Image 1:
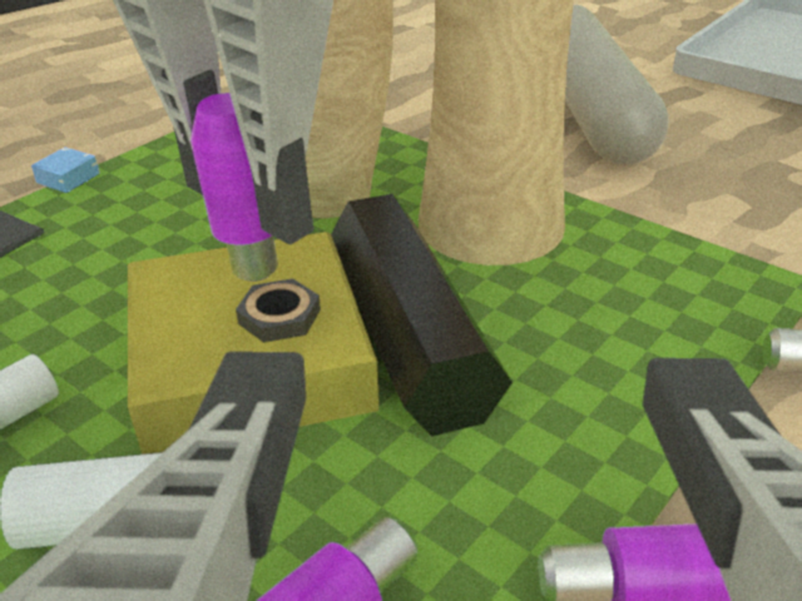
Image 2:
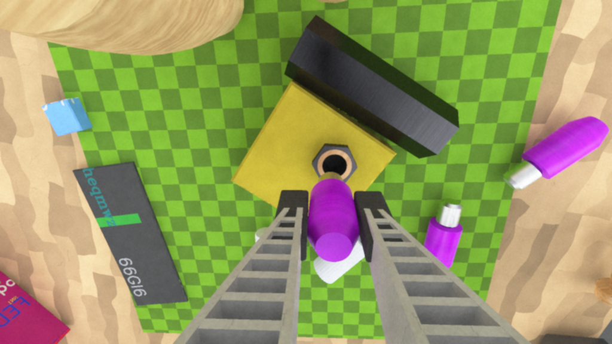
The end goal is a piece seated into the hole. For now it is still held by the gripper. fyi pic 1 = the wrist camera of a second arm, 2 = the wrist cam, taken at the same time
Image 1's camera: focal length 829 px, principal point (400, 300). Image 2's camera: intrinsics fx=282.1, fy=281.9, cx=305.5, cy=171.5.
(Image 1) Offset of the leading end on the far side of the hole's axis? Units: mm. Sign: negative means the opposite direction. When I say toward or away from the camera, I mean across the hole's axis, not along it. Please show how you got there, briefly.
Image 1: leading end at (256, 271), hole at (277, 302)
Image 2: leading end at (330, 182), hole at (334, 166)
Let g be the gap along the axis, d the offset away from image 1's camera, and s the offset to the right in image 1
s ≈ -4.2 mm
In image 1 it looks 8.0 mm out along the axis: 0.8 g + 0.6 d + 0.01 s = 8.0
In image 2 it looks 6.8 mm out along the axis: 0.34 g - 0.65 d - 0.68 s = 6.8
Solving: g = 10.5 mm, d = -0.6 mm
Answer: -0.6
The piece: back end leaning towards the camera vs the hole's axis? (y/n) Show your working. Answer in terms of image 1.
Leading end at (256, 271)
30 mm back along its center line: (235, 163)
If it were straight, that would be at (239, 161)
The difference has a component of 1.7 px towards the camera
At about 2.09 px/mm, that's 1.7 / 2.09 = 0.8 mm
Its back end leans asin(0.8 / 30) = 2° that way, so its leading end points away from the camera
Answer: yes
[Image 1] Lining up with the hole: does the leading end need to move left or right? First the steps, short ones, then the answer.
Leading end at (256, 271), hole at (277, 302)
Gap along the axis ≈ 10.5 mm
Pushed straight in, it lands at (261, 305)
Its miss has a component of 16.8 px left
Scale that way ≈ 4.02 px/mm
Offset = 16.8 / 4.02 = 4.2 mm
Answer: right
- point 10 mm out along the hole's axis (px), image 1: (273, 269)
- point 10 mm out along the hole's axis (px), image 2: (335, 173)
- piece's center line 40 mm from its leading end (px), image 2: (333, 238)
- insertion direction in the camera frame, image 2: [0.06, -0.36, 0.93]
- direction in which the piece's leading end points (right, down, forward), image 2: [0.06, -0.40, 0.91]
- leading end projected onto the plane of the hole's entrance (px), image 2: (329, 173)
